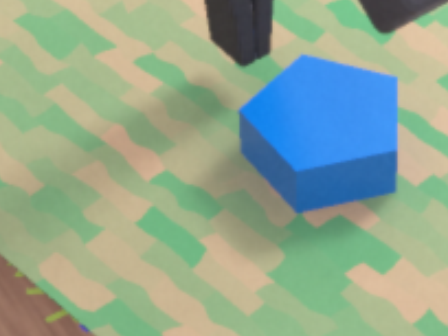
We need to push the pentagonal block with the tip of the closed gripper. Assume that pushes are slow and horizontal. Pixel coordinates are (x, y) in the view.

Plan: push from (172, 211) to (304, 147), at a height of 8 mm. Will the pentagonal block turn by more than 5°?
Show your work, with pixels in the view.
In the view, it goes mostly right.
The center of mass is at (326, 132). Projected to the push's height, it's at (326, 138).
The push's line passes through the center of mass.
Pushing right, through the center of mass, slides it with almost no turn.
Answer: No.
